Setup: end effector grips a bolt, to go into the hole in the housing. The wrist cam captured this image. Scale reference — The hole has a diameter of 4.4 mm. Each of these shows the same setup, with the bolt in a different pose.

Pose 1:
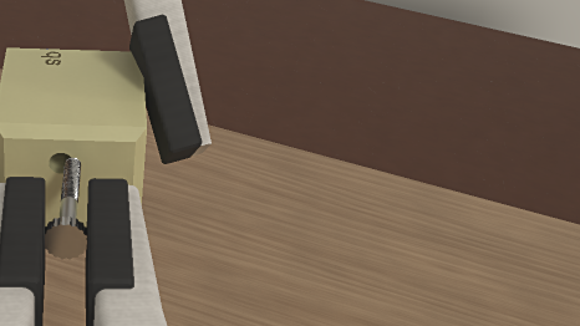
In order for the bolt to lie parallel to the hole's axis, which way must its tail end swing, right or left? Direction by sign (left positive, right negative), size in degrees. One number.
-2
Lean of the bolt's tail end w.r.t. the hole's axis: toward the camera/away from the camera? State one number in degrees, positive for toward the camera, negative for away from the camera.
-3
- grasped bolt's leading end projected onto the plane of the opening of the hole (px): [73, 162]

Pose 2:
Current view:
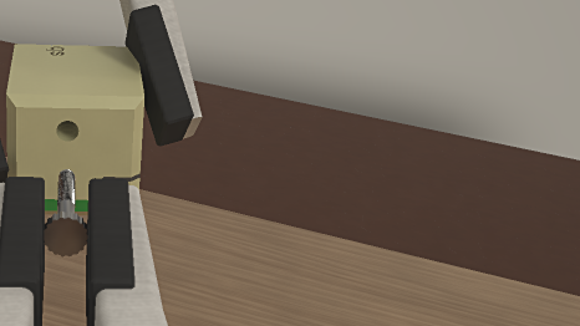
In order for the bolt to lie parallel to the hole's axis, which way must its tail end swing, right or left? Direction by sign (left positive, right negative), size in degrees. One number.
0
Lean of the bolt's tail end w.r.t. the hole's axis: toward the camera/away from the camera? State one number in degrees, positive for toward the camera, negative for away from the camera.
0
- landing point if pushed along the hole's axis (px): [67, 131]
